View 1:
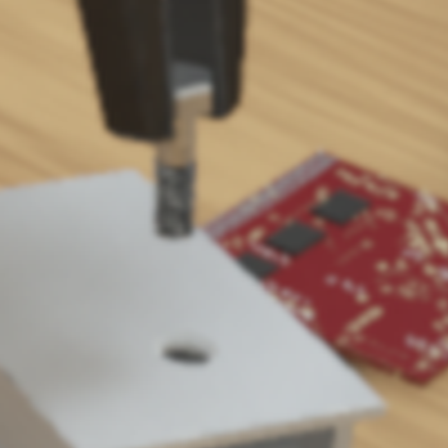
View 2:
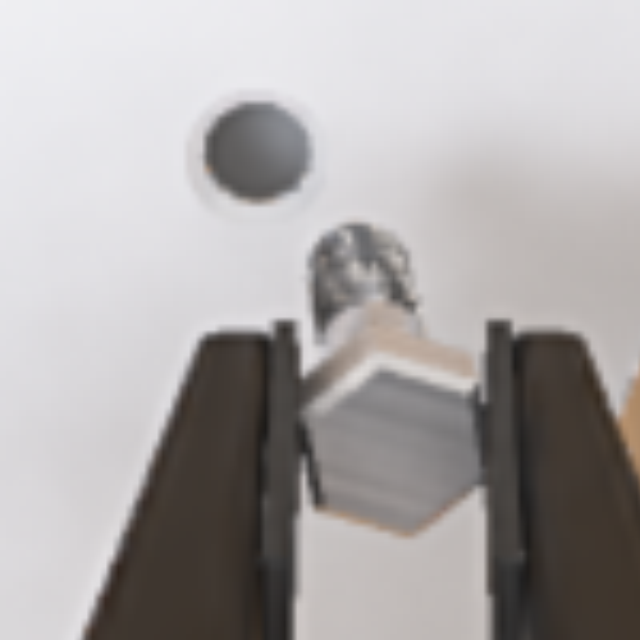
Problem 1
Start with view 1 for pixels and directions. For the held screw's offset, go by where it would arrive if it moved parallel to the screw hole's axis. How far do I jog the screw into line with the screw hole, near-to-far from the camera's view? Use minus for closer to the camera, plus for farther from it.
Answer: +4 mm

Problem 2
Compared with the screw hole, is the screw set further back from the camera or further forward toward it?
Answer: Further forward

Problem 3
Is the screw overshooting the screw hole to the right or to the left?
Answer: left

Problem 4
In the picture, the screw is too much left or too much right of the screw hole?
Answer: Too much left

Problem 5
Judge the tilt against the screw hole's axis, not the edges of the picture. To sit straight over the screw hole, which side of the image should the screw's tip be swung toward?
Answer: Left

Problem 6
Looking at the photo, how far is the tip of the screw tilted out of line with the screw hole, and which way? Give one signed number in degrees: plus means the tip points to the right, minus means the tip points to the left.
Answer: 6°
